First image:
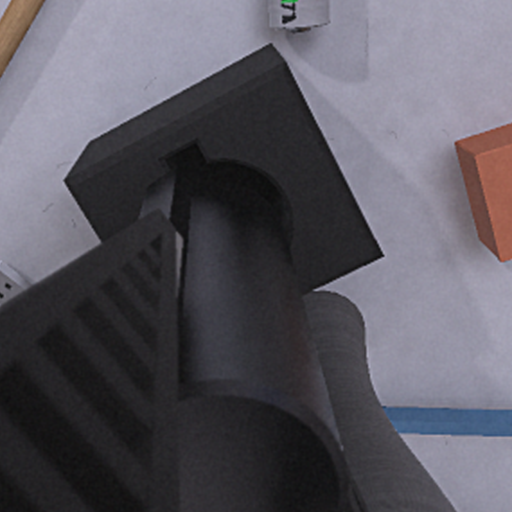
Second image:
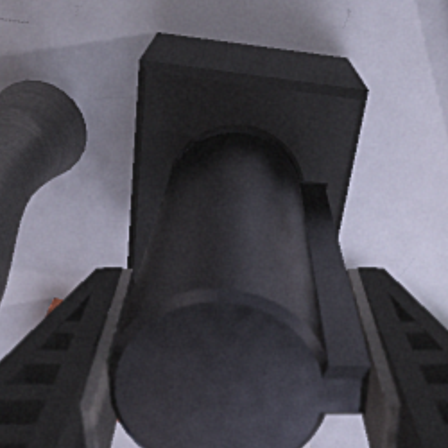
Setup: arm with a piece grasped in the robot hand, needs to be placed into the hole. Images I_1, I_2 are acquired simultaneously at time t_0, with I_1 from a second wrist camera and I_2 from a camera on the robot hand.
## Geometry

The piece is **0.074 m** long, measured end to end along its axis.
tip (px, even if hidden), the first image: x=217, y=246
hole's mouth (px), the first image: x=222, y=227
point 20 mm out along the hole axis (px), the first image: x=224, y=262
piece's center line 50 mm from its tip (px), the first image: x=219, y=378
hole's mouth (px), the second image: x=235, y=192
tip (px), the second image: x=234, y=198
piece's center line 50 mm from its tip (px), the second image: x=225, y=305
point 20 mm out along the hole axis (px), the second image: x=234, y=226
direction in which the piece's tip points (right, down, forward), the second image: [0.02, -0.48, 0.88]
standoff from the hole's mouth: 8.0 mm
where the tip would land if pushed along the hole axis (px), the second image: x=234, y=185
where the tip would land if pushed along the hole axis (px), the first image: x=216, y=232
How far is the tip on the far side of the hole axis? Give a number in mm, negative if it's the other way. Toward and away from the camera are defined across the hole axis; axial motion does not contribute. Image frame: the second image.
-1.7
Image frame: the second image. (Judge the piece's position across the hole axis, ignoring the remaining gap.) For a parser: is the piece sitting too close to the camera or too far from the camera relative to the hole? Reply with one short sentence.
It is too close to the camera.
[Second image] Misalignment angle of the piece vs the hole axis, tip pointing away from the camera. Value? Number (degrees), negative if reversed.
0.8
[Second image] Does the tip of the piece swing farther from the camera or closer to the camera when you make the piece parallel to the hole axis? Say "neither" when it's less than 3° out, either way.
neither
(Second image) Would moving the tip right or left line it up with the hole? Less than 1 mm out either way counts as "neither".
neither
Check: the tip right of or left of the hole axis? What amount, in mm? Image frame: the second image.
left, 0.3 mm
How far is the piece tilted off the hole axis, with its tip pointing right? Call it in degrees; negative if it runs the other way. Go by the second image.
0.8
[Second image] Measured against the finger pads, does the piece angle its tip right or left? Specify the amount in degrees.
right, 1.1°
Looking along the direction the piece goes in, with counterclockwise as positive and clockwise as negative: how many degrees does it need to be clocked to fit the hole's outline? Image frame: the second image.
-7.2°
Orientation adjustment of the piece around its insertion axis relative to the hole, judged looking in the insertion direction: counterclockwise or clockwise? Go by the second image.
clockwise
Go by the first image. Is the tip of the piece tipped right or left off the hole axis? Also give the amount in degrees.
right, 0.3°
